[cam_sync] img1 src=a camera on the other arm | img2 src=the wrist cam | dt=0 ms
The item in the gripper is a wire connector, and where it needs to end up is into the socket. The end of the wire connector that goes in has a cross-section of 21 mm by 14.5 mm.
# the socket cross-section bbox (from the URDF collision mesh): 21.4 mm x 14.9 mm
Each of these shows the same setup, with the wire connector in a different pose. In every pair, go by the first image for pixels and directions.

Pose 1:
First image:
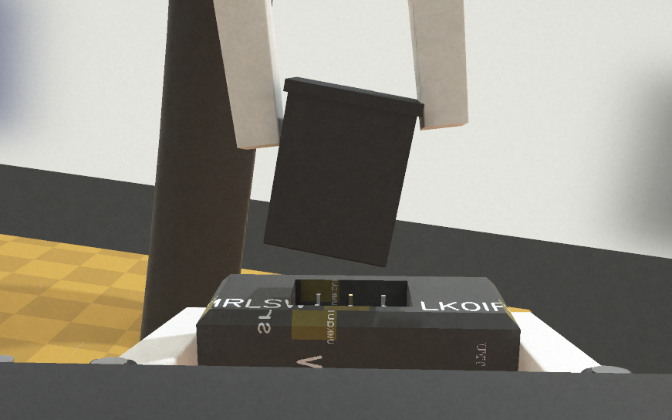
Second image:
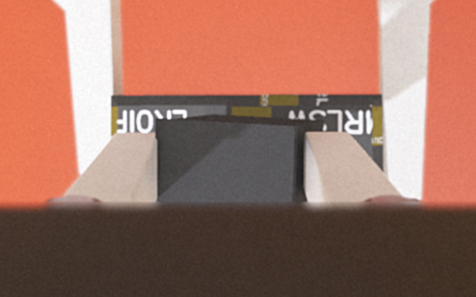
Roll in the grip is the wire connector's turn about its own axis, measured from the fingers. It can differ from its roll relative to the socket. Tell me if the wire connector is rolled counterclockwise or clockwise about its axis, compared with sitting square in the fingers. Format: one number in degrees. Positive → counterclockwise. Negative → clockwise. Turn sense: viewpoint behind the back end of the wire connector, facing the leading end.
-3
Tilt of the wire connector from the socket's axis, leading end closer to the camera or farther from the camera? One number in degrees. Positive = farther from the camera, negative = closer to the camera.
0
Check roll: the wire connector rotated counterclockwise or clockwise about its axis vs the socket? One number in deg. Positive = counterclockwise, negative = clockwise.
-3
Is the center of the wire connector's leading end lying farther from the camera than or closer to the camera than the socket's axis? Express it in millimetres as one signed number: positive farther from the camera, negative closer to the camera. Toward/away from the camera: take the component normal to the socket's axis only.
-0.6

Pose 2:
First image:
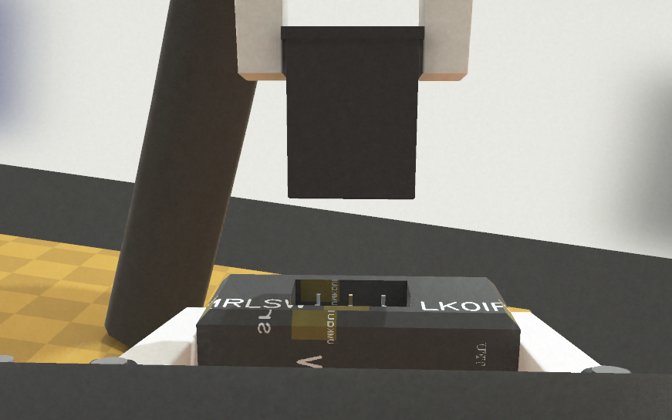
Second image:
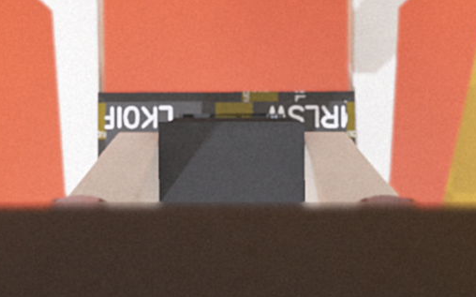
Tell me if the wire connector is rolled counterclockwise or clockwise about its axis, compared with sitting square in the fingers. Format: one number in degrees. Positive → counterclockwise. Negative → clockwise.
0
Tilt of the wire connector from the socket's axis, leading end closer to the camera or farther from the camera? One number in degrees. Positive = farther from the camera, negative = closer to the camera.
0
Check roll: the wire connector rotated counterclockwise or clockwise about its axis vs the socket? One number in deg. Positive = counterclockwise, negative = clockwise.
0
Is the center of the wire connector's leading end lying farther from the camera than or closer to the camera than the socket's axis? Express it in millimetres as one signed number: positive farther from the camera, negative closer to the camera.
0.0

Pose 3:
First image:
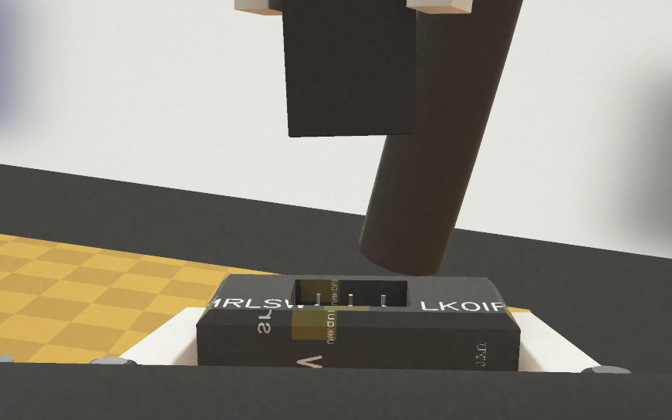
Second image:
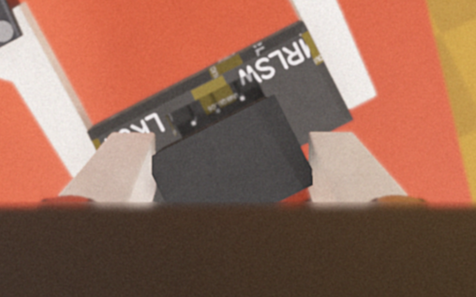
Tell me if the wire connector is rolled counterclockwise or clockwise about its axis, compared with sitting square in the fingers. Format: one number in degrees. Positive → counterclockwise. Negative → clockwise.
26
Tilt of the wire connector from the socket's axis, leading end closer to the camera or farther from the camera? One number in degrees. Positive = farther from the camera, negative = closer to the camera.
5
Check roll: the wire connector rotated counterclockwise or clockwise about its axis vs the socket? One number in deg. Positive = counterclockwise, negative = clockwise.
0
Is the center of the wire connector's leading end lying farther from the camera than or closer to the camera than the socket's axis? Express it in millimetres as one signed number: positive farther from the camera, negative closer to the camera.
2.3

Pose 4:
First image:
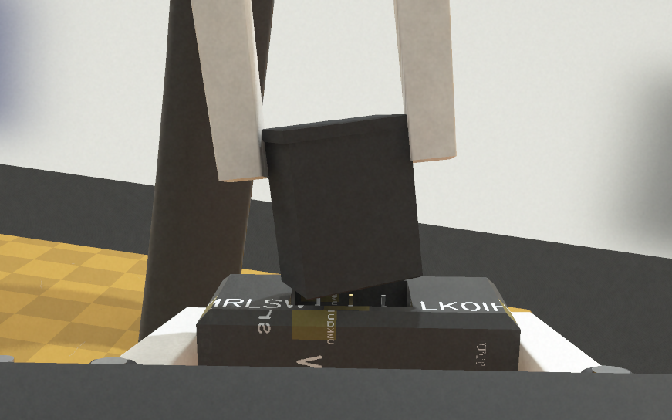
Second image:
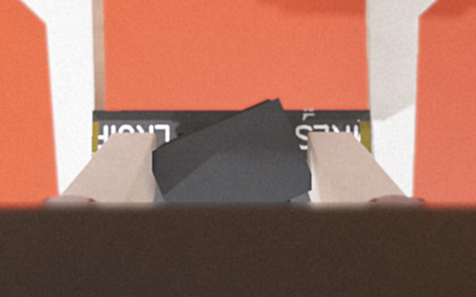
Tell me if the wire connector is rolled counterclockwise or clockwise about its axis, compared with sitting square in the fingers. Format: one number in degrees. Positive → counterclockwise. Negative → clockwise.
23
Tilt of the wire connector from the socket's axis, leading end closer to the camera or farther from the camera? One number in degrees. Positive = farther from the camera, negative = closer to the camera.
-2
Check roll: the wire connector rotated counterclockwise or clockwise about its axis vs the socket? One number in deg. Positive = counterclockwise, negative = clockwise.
23
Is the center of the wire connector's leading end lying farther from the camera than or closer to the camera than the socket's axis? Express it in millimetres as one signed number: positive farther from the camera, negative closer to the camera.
-3.1

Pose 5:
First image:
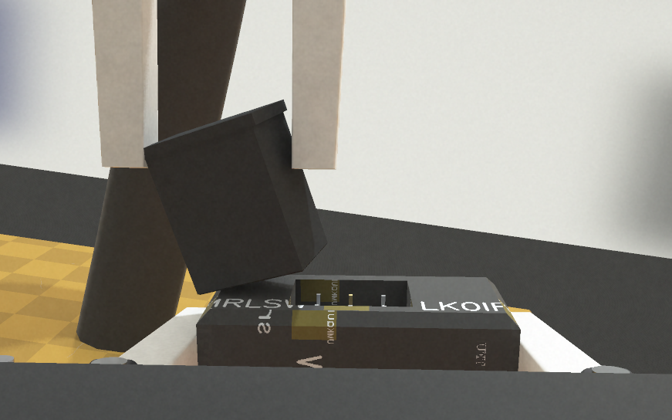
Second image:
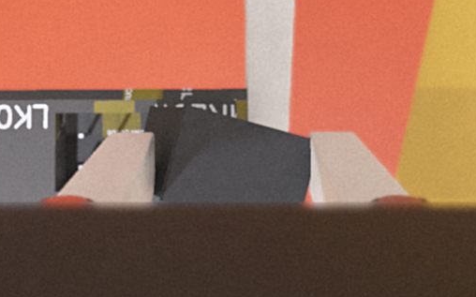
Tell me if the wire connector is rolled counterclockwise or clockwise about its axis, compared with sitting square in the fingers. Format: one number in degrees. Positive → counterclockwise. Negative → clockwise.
-15
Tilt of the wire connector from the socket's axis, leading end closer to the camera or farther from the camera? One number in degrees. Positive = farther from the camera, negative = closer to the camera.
-1
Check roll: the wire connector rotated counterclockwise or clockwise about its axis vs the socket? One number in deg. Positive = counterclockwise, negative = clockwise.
-15
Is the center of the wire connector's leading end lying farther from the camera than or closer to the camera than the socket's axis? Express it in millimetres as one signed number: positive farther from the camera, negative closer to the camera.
2.1
